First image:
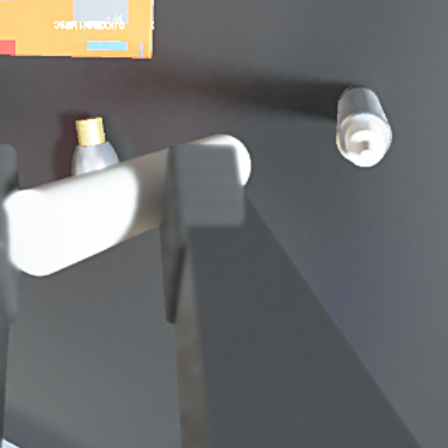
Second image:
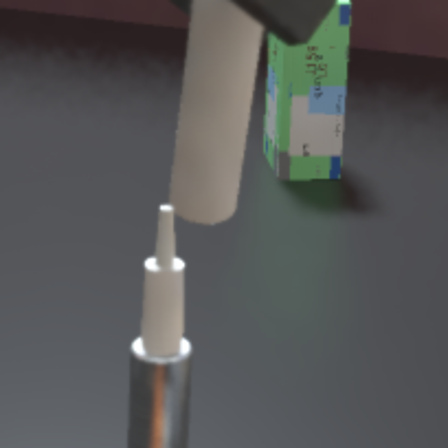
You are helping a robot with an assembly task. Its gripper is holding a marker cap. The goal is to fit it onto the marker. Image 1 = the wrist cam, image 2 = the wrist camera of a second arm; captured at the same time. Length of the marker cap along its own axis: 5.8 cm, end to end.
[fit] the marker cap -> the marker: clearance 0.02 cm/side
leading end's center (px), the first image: (222, 164)
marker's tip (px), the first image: (367, 157)
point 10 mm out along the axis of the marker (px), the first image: (368, 166)
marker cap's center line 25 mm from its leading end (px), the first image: (156, 188)
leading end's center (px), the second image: (202, 204)
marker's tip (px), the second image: (166, 207)
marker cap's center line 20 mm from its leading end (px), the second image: (215, 103)
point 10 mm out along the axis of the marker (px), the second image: (168, 155)
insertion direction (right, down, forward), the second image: [-0.05, 0.97, 0.23]
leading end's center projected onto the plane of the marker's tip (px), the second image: (199, 259)
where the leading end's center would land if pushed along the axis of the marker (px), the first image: (229, 156)
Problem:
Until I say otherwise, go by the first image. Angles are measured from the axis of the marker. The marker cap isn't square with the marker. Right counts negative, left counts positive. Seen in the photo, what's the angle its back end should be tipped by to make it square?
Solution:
-17°
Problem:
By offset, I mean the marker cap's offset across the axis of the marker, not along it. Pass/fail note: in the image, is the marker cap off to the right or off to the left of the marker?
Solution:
Off to the left
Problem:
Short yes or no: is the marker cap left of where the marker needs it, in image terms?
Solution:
Yes
